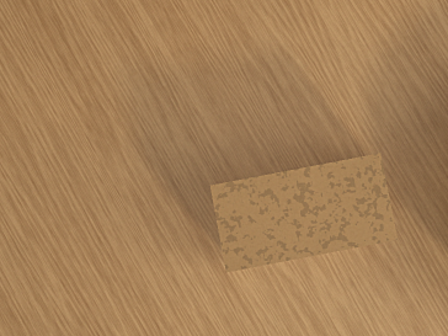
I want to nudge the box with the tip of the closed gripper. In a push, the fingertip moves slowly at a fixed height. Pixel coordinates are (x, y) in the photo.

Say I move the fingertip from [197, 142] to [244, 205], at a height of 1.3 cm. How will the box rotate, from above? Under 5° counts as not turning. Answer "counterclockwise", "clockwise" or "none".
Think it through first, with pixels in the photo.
In the photo, it goes mostly down.
The center of mass is at [301, 210].
The push's line passes left of the center of mass.
Pushing down, left of the center of mass, turns it counterclockwise.
Answer: counterclockwise
